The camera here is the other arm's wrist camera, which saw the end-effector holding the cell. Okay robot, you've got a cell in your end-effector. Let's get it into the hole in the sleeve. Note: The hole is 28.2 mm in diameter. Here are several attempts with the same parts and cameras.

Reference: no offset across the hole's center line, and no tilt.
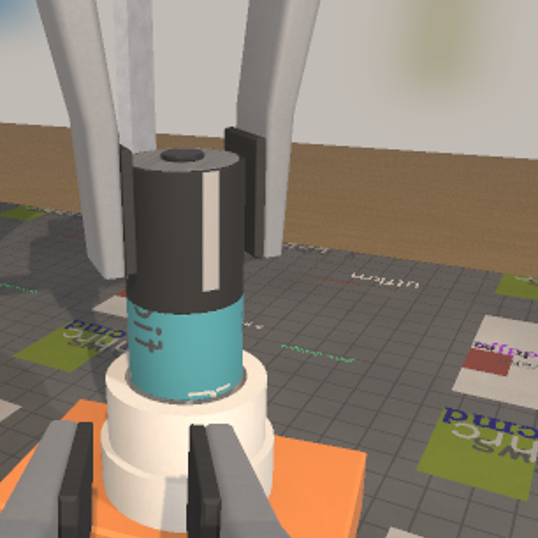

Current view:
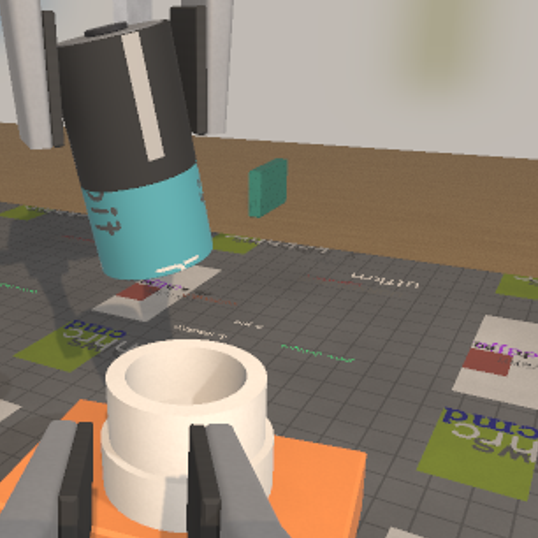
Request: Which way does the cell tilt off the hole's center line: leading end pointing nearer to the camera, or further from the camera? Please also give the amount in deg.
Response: Further, 2°
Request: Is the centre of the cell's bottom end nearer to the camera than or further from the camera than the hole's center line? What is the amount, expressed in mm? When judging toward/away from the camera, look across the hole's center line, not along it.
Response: Further, 8 mm
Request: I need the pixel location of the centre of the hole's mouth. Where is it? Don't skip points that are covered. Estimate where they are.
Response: (185, 373)
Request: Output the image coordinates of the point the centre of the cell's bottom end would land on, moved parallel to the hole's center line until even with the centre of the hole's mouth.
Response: (160, 357)

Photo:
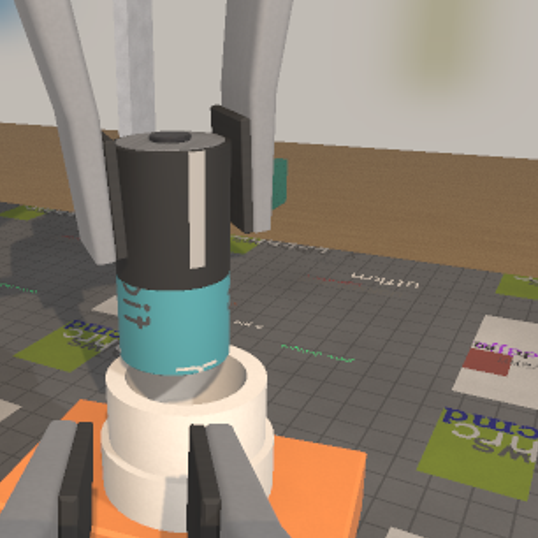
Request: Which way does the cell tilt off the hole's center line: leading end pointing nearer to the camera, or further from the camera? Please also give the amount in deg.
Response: 0°
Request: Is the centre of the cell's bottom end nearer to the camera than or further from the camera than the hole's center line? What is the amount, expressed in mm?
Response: Further, 6 mm
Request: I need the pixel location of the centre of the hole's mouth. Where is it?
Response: (185, 373)
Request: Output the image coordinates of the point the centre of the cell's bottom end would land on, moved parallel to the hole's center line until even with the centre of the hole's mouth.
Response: (174, 361)

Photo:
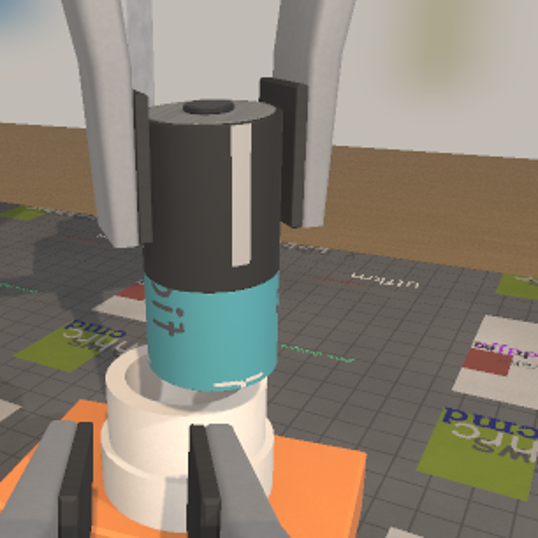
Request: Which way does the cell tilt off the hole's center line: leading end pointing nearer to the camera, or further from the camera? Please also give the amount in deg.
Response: Further, 2°
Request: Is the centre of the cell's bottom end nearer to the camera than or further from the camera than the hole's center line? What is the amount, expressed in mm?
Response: Nearer, 17 mm
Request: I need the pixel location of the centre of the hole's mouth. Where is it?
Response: (185, 373)
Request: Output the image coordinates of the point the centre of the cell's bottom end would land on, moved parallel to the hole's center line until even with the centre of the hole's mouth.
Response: (212, 411)

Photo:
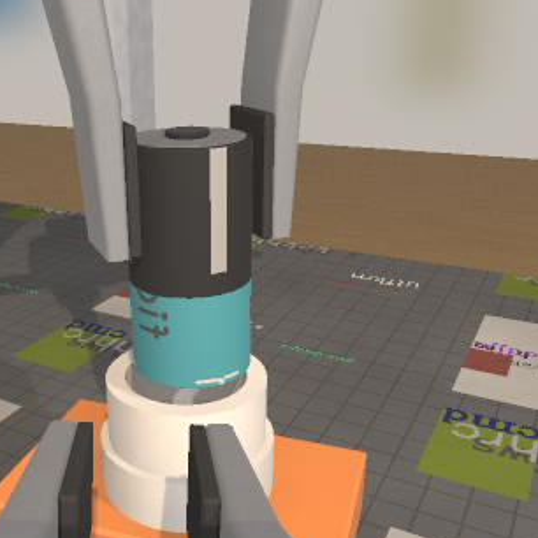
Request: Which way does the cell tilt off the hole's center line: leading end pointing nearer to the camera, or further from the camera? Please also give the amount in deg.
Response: 0°
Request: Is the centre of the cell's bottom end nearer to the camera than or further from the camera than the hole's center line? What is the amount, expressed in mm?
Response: Nearer, 4 mm
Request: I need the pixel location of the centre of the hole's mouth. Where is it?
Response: (185, 373)
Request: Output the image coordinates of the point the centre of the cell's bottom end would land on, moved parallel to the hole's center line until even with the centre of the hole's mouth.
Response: (191, 382)

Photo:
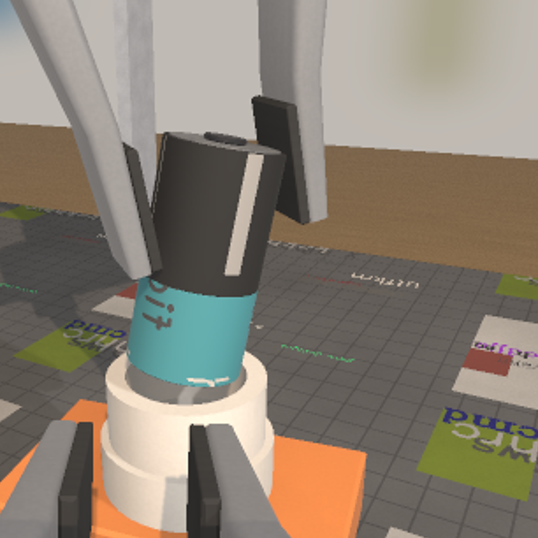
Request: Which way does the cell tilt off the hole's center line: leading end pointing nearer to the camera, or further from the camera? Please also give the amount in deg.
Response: Nearer, 5°
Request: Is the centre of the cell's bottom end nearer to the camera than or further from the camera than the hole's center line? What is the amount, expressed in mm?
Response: Nearer, 2 mm
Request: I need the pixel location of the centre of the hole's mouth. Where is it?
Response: (185, 373)
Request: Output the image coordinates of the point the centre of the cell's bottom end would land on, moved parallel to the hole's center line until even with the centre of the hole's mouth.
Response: (183, 378)

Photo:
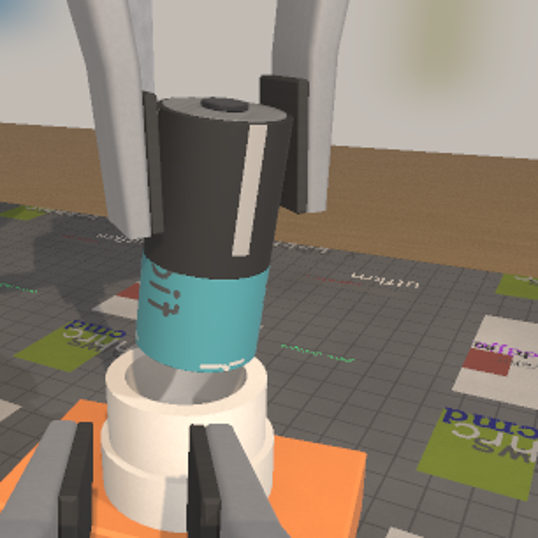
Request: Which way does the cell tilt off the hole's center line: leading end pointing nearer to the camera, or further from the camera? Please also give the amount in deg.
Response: Further, 2°
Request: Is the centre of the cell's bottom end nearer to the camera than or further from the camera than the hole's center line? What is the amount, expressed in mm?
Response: Nearer, 8 mm
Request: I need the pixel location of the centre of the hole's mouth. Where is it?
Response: (185, 373)
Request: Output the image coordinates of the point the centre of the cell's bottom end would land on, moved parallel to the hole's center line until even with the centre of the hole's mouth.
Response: (195, 391)

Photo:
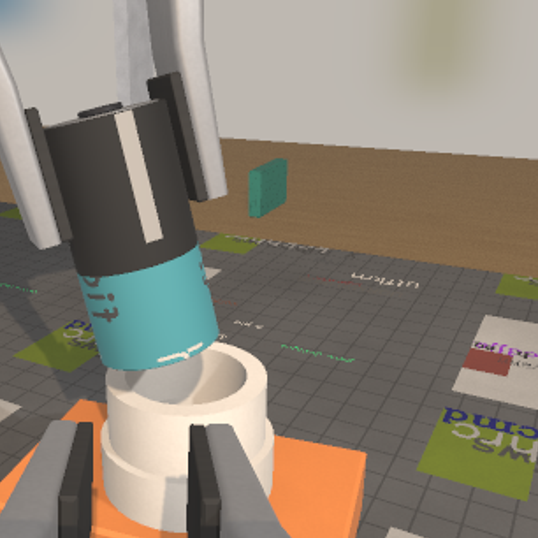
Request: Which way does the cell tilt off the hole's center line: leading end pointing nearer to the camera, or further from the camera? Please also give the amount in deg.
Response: Nearer, 5°
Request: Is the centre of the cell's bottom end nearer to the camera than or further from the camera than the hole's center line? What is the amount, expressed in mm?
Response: Nearer, 9 mm
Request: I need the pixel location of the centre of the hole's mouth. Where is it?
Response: (185, 373)
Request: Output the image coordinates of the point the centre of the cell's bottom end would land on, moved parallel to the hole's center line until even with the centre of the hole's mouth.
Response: (161, 392)
